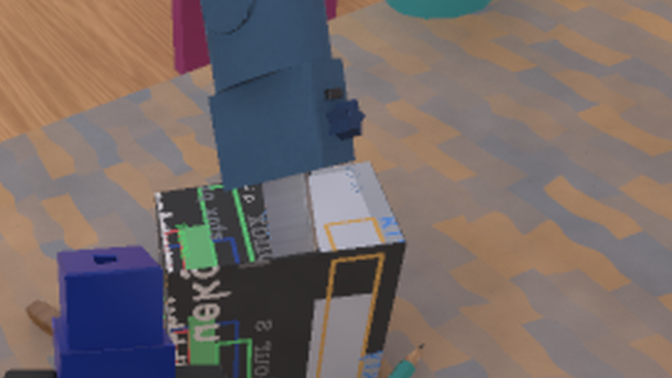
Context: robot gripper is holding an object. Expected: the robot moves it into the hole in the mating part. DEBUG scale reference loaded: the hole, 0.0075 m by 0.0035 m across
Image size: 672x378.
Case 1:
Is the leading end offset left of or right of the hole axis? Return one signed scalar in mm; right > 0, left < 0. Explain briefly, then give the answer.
Leading end at [298, 252], hole at [106, 258]
Gap along the axis ≈ 1.2 mm
Pushed straight in, it lands at [298, 260]
Its miss has a component of 191.7 px right
Scale that way ≈ 6.74 px/mm
Offset = 191.7 / 6.74 = 28.4 mm
=> 28.4

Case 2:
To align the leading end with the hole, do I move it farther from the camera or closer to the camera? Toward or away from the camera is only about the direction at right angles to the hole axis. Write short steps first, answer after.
Leading end at [298, 252], hole at [106, 258]
Gap along the axis ≈ 1.2 mm
Pushed straight in, it lands at [298, 260]
Its miss has a component of 8.4 px closer to the camera
Scale that way ≈ 1.35 px/mm
Offset = 8.4 / 1.35 = 6.2 mm
=> farther

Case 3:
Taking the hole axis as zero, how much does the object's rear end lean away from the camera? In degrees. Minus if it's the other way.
8

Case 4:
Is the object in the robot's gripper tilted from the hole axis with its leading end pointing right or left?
right

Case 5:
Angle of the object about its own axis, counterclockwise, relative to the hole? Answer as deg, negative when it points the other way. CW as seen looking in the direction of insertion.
37

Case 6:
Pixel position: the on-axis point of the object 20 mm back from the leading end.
[276, 108]

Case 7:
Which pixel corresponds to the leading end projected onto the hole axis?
[106, 251]
